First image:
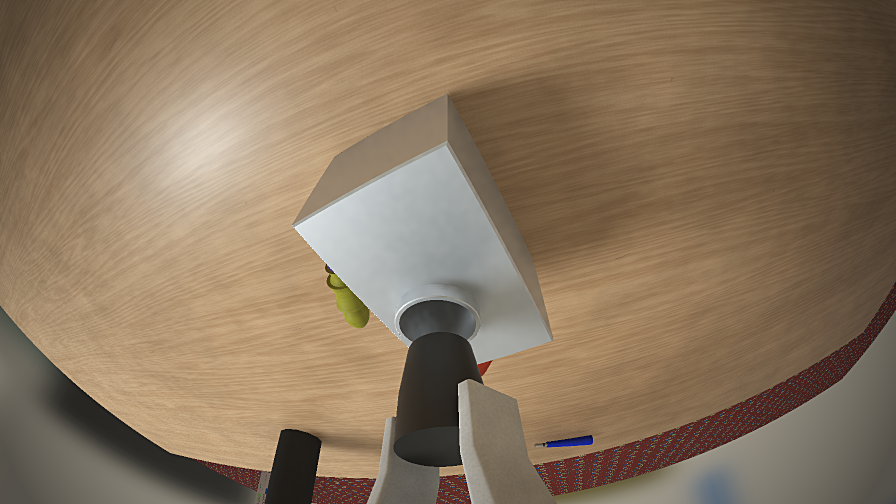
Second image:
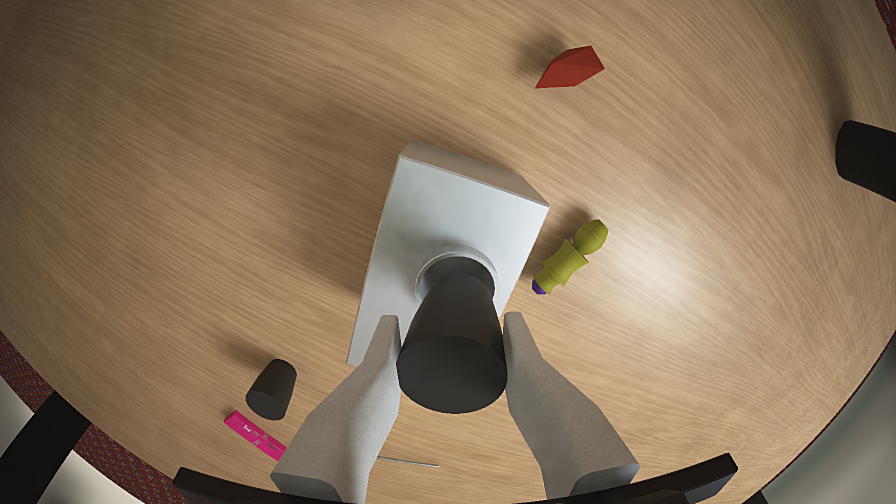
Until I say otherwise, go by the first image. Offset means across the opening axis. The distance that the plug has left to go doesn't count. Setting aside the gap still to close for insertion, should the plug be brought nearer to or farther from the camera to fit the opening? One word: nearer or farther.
nearer
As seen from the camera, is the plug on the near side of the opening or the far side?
far
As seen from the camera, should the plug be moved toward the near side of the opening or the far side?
near
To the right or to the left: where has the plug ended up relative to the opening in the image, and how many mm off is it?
To the right, 1.3 mm
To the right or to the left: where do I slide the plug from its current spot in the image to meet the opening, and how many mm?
To the left, 1.3 mm
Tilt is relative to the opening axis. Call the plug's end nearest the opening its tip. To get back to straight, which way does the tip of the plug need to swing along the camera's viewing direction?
Toward the camera
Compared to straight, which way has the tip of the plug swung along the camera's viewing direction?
Away from the camera
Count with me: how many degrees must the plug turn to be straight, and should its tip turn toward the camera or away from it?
5 degrees, toward the camera.
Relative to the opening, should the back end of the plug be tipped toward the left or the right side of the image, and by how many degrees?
Toward the left side, 3 degrees
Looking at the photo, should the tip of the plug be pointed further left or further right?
It should be pointed further right.
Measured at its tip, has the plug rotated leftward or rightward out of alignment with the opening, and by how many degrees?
Leftward, 3°
